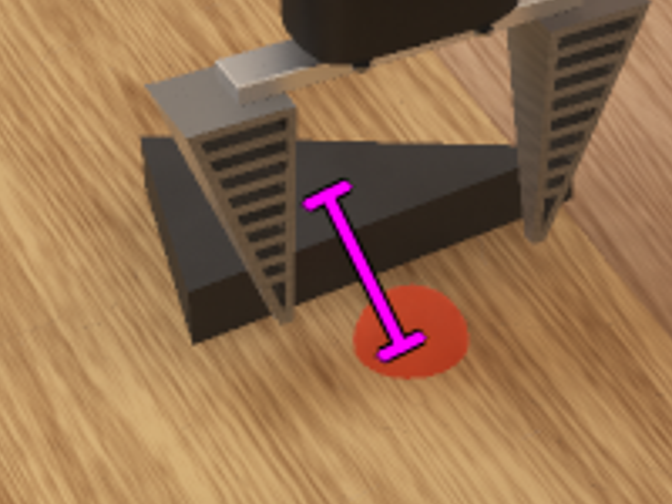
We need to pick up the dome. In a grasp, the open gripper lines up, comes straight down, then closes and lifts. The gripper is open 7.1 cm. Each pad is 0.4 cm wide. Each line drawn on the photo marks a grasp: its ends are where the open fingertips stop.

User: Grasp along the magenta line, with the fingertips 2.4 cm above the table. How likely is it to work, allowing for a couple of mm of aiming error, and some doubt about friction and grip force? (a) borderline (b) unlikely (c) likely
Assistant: b
